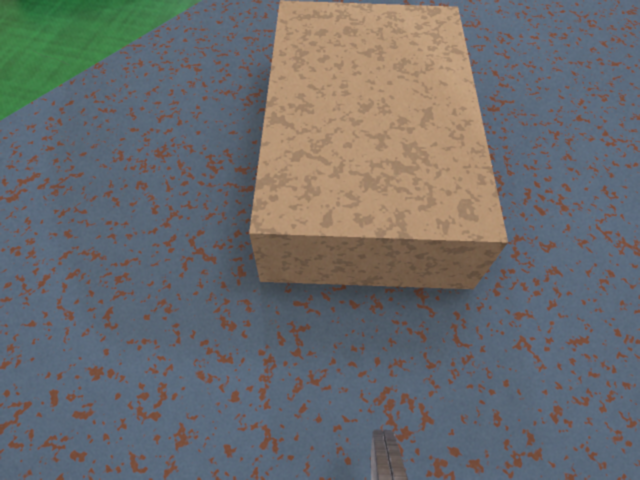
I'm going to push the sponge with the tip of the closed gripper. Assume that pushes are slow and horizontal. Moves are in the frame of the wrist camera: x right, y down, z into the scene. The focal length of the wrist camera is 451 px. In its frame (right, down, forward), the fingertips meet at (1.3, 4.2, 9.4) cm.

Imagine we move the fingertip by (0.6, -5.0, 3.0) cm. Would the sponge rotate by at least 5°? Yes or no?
No

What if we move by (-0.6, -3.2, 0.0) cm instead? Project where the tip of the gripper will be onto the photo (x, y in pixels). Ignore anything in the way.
(351, 289)

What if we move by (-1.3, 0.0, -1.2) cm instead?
(320, 470)
